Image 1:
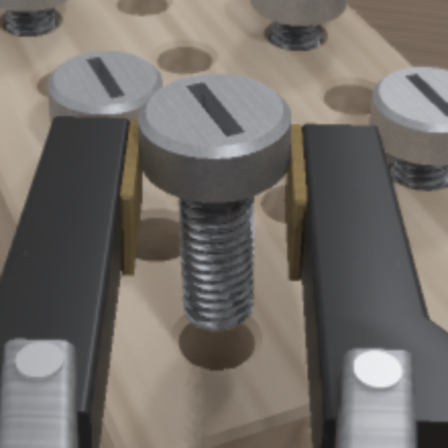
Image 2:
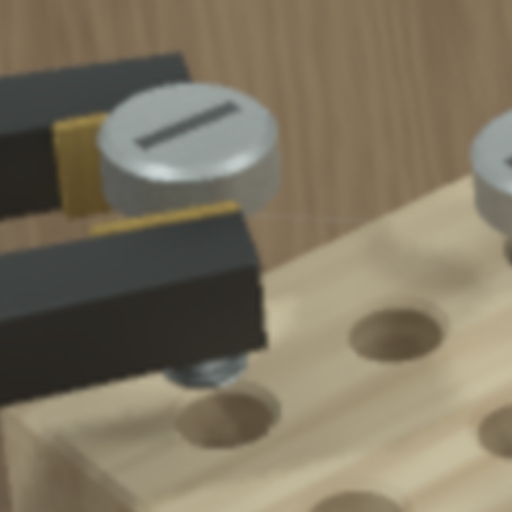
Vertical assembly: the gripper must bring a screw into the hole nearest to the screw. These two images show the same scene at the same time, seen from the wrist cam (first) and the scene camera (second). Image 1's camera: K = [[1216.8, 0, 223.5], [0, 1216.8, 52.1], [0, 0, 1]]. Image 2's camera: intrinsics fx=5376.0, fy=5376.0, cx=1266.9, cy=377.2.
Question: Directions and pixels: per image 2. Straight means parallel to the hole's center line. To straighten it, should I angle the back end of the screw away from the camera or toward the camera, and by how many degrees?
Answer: Toward the camera, 3 degrees
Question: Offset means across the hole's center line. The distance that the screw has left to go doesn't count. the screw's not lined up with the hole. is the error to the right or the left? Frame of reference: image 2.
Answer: to the left
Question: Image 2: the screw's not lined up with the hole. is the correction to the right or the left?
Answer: to the right
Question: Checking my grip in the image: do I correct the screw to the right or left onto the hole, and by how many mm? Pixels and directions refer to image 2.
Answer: Right, 1.7 mm
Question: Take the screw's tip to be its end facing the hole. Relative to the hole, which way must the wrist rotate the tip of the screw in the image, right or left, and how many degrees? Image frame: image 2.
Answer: Right, 2 degrees
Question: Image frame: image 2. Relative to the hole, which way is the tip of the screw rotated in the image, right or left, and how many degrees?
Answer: Left, 2 degrees
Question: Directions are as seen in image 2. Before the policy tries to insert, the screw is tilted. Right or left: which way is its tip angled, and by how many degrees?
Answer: Left, 2 degrees
